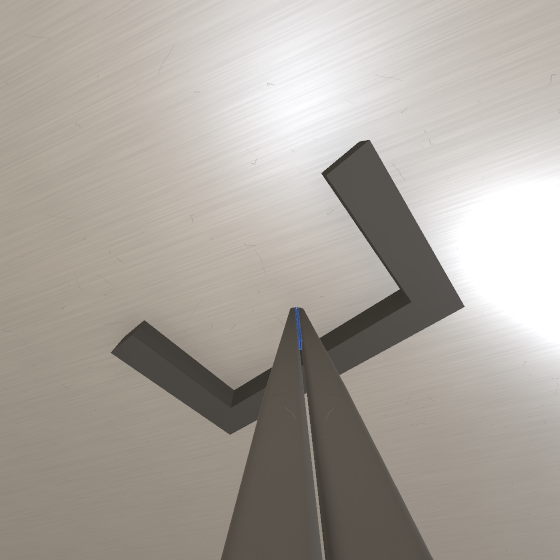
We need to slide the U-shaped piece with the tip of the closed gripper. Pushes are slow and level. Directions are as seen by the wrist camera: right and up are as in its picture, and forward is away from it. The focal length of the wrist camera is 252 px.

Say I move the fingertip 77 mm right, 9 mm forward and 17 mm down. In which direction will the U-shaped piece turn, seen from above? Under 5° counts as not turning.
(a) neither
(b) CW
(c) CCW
b

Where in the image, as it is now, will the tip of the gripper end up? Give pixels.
(430, 339)

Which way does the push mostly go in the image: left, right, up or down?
right

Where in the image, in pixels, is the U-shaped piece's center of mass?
(295, 339)

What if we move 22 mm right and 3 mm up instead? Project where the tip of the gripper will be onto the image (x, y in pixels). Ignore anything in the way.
(336, 305)
